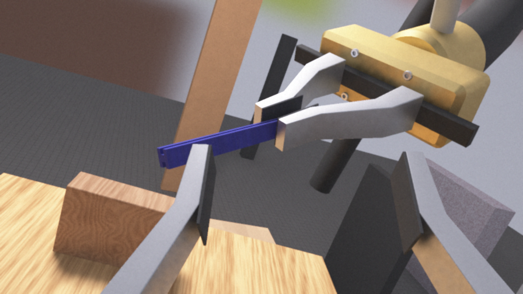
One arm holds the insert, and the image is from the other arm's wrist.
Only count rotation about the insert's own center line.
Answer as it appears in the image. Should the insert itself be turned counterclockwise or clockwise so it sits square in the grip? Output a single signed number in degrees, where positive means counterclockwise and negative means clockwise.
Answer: -26
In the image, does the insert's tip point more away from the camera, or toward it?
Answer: toward
